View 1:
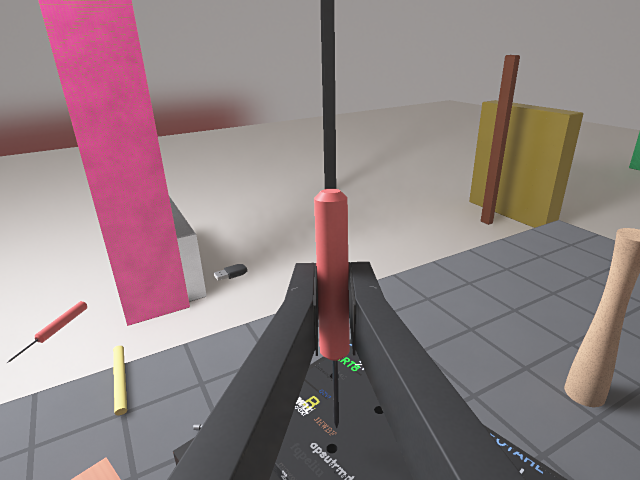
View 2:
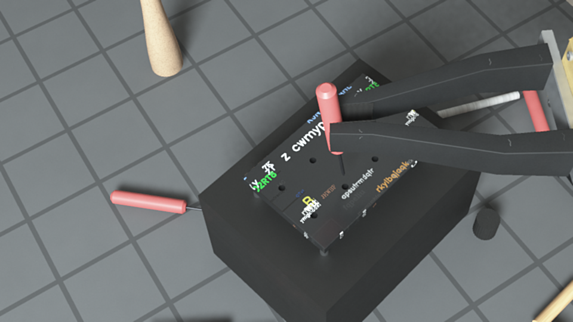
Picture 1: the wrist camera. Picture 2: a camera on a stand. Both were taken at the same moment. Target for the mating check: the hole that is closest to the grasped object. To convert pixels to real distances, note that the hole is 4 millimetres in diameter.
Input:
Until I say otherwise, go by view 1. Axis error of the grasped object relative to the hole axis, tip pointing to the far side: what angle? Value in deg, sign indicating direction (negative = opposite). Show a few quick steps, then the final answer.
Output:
Tip at (336, 428)
50 mm back along its center line: (333, 297)
If it were straight, that would be at (335, 308)
The difference has a component of 11.6 px to the far side
At about 1.89 px/mm, that's 11.6 / 1.89 = 6.1 mm
Its top leans asin(6.1 / 50) = 7° that way, so its tip points to the near side
Answer: -7
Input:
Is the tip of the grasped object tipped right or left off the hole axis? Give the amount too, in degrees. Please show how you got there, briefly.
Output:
Tip at (336, 428)
50 mm back along its center line: (333, 297)
If it were straight, that would be at (335, 308)
The difference has a component of 1.5 px left
At about 3.32 px/mm, that's 1.5 / 3.32 = 0.5 mm
Its top leans asin(0.5 / 50) = 1° that way, so its tip points right
Answer: Right, 1°
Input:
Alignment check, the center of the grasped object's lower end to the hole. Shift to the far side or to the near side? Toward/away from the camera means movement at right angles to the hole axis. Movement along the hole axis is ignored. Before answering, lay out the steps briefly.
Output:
View 1: tip at (336, 428), hole at (331, 448)
View 2: tip at (343, 175), hole at (345, 186)
Let g be the gap along the axis, d the offset away from view 1's camera, and s the offset to the right in view 1
s ≈ 1.8 mm
In view 1 it looks 6.3 mm out along the axis: 0.62 g + 0.79 d - 0.01 s = 6.3
In view 2 it looks -1.0 mm across the axis (right is positive): -0.99 d - 0.12 s = -1.0
Solving: g = 9.2 mm, d = 0.8 mm
Answer: Near side
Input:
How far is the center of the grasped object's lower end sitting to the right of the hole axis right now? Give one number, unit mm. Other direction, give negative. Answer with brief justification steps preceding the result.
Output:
Tip at (336, 428), hole at (331, 448)
Gap along the axis ≈ 9.2 mm
Pushed straight in, it lands at (336, 446)
Its miss has a component of 5.1 px right
Scale that way ≈ 2.82 px/mm
Offset = 5.1 / 2.82 = 1.8 mm
Answer: 1.8
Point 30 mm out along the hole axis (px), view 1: (330, 384)
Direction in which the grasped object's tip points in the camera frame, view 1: [0.03, 0.95, 0.32]
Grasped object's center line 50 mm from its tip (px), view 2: (333, 126)
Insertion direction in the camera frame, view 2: [0.04, 0.53, 0.85]
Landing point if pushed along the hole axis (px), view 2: (343, 184)
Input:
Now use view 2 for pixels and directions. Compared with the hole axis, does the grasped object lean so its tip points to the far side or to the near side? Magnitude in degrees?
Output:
Far side, 1°
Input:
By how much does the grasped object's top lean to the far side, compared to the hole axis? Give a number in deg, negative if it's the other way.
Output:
-1
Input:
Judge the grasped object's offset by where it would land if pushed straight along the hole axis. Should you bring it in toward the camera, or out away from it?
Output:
In toward the camera
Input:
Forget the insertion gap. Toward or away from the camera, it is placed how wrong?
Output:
Too far away from the camera
